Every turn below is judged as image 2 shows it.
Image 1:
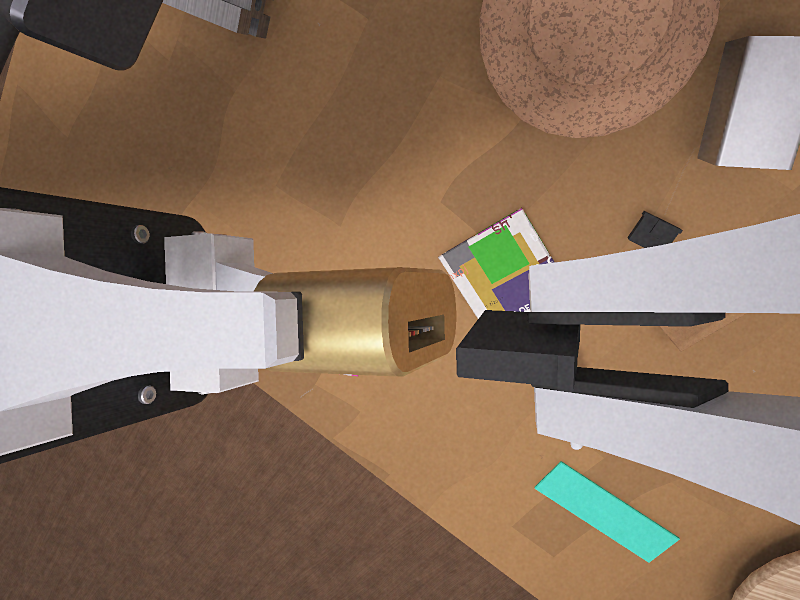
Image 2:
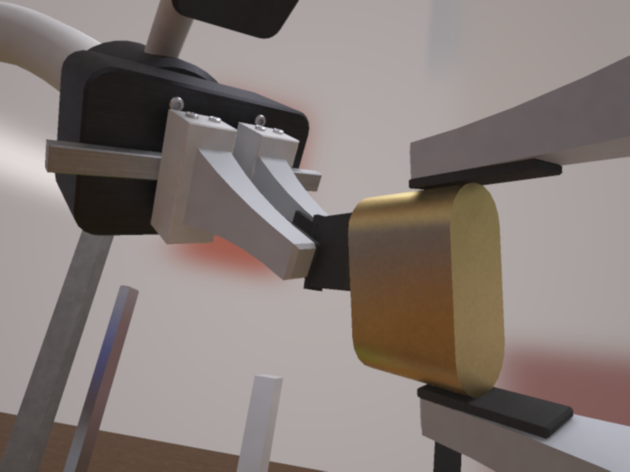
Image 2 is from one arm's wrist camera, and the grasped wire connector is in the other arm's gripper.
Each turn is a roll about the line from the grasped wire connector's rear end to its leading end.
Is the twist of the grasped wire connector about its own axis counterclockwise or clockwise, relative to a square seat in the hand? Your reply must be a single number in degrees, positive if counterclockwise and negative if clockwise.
-13.1
